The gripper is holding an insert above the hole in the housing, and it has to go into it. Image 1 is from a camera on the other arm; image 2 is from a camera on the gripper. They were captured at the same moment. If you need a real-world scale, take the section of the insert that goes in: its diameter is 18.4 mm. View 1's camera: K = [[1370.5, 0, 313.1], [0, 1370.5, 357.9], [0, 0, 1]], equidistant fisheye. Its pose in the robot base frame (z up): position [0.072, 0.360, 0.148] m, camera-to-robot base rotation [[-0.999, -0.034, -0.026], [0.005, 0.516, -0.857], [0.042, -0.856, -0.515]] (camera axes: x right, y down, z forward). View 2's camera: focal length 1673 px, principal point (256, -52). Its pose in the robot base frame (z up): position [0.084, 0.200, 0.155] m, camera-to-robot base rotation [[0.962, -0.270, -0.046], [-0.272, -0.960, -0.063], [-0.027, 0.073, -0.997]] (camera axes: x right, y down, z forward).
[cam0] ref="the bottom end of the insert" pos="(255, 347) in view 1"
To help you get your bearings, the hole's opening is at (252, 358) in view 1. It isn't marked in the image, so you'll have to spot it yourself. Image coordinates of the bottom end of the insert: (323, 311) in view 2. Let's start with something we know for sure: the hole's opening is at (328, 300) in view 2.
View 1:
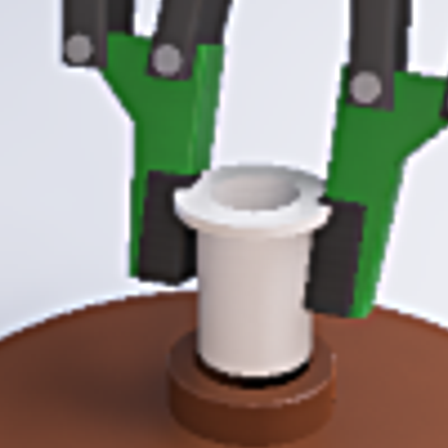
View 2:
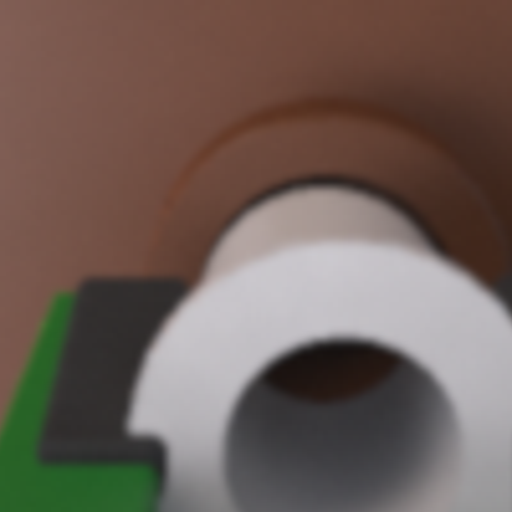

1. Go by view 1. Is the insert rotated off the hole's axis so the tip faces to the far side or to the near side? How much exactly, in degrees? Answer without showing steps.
1° to the near side
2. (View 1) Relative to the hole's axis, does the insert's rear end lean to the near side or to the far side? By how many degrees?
1° to the far side
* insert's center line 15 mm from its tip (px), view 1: (255, 265)
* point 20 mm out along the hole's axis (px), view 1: (254, 250)
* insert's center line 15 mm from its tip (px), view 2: (332, 380)
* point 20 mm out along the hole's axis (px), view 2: (333, 389)
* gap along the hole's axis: 2 mm
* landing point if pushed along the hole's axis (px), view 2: (323, 303)
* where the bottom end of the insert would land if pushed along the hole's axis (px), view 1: (255, 357)
